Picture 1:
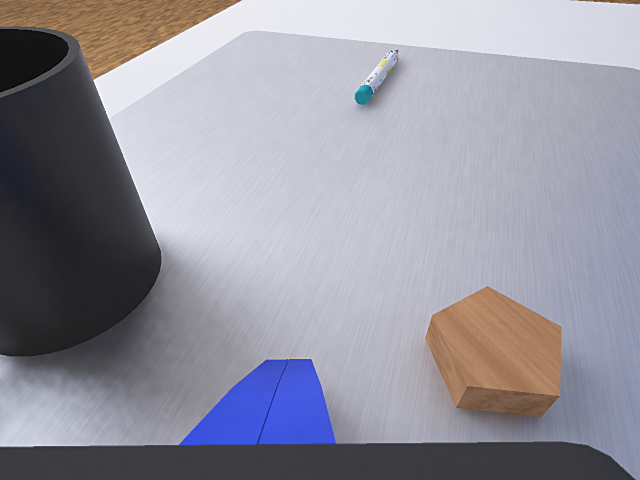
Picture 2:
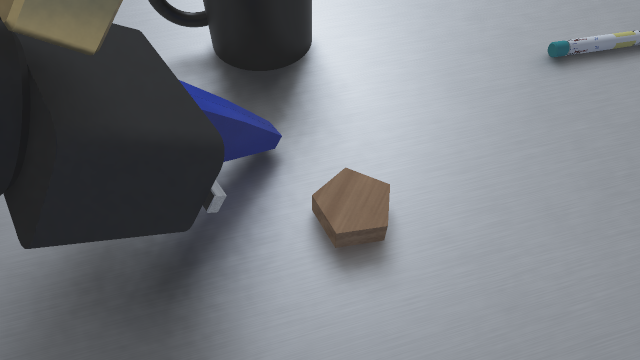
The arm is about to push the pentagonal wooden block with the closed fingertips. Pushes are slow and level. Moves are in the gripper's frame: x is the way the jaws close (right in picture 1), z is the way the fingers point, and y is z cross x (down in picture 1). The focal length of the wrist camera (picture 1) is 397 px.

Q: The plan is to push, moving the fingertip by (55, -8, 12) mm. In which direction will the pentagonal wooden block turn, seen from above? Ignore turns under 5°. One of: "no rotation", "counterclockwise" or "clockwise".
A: clockwise

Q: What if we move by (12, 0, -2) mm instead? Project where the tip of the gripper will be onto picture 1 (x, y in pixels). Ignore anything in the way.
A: (326, 374)
